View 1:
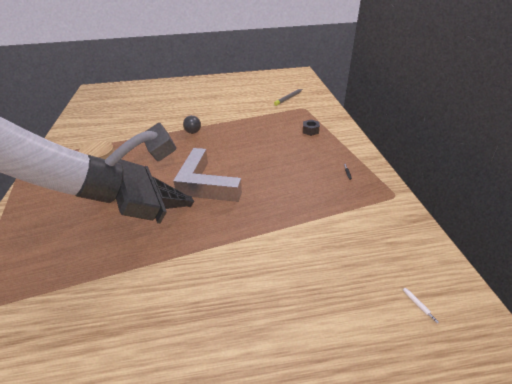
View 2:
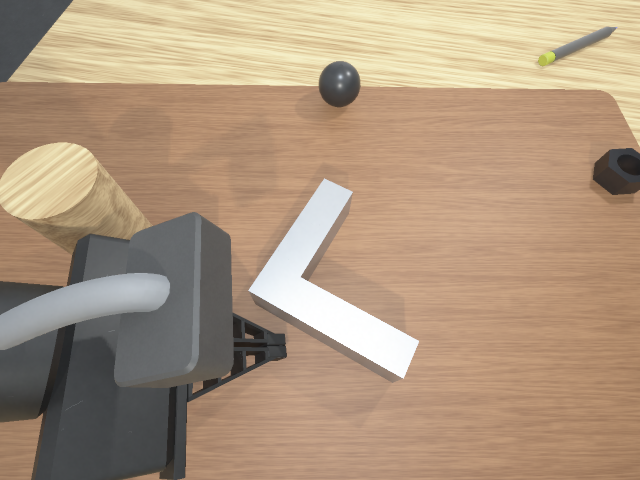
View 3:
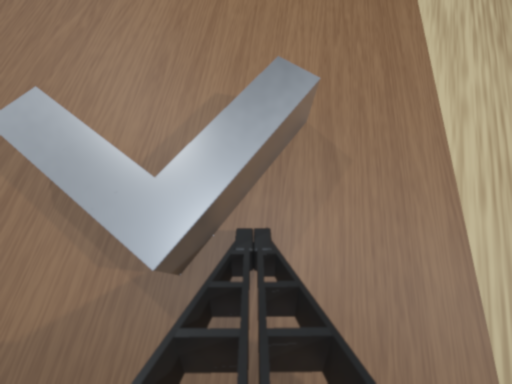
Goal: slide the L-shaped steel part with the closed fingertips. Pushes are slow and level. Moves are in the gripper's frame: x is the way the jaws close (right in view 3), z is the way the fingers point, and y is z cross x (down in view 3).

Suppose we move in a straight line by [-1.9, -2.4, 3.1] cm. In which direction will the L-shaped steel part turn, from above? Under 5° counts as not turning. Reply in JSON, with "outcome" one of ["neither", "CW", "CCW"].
{"outcome": "CCW"}

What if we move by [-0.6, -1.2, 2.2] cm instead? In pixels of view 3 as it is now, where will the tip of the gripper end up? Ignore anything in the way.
[242, 196]

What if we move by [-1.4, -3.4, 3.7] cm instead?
[228, 149]

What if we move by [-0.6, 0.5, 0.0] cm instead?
[241, 245]
